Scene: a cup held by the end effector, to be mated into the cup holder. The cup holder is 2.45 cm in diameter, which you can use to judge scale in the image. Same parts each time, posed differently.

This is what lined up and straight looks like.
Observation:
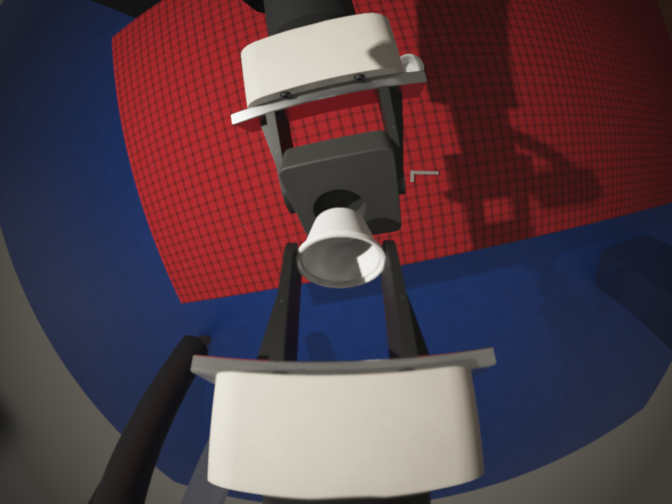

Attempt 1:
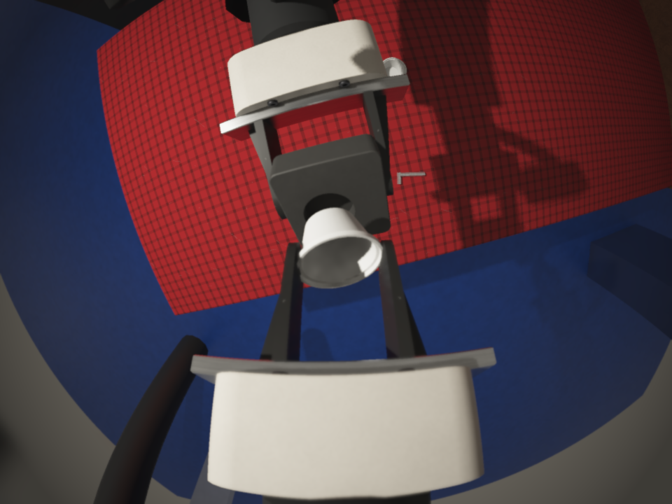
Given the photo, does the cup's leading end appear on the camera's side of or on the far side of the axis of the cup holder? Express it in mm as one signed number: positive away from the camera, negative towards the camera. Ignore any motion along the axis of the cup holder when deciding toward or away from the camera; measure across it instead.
-3.0
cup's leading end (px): (330, 226)
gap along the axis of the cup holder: 11.9 mm

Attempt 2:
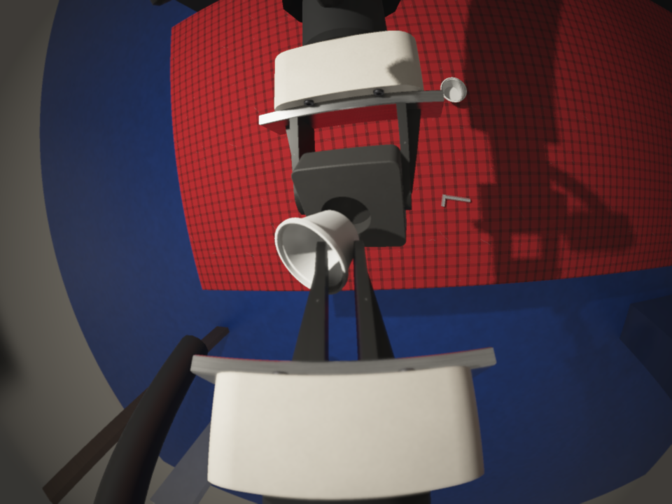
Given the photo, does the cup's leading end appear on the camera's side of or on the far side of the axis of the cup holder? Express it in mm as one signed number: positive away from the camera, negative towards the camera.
-2.7
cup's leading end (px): (336, 233)
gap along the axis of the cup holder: 14.6 mm

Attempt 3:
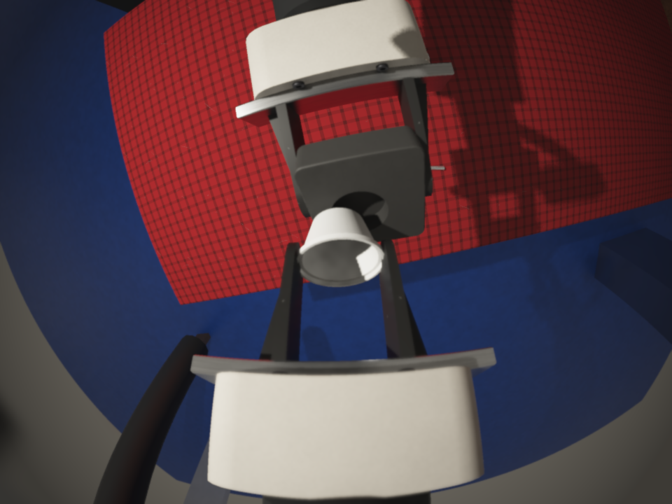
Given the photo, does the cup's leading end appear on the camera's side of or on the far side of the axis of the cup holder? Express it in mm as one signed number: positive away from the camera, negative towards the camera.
6.2
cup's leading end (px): (338, 225)
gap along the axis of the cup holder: 0.5 mm

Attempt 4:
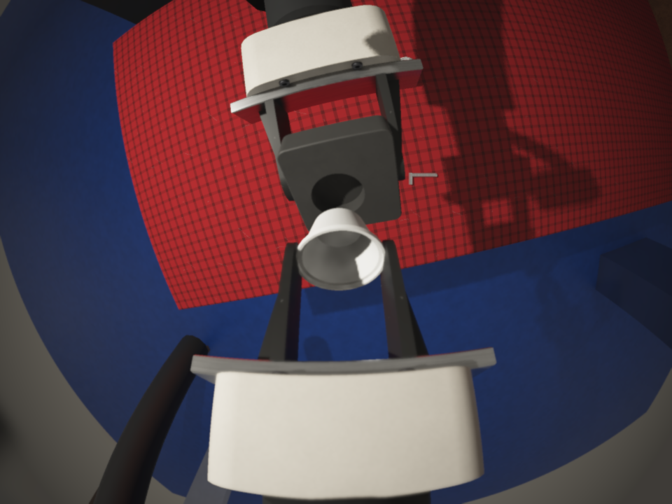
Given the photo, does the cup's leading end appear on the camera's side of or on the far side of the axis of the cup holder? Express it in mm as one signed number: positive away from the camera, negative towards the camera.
8.0
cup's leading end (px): (338, 228)
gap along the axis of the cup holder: 13.4 mm

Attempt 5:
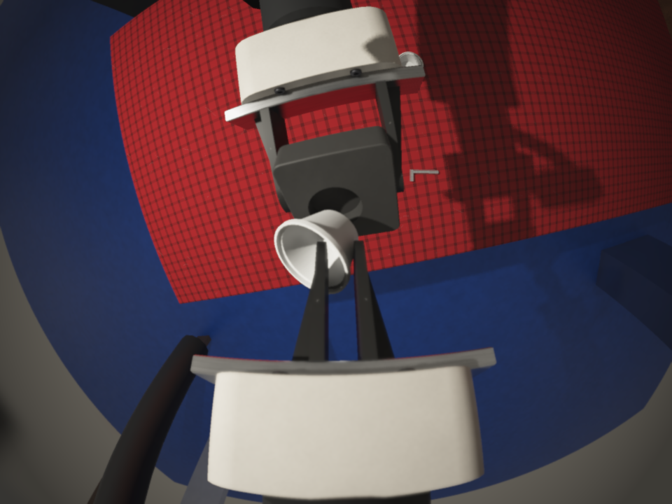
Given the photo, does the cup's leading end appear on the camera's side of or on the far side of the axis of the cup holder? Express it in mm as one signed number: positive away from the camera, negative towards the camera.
5.0
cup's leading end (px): (335, 232)
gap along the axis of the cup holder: 10.1 mm
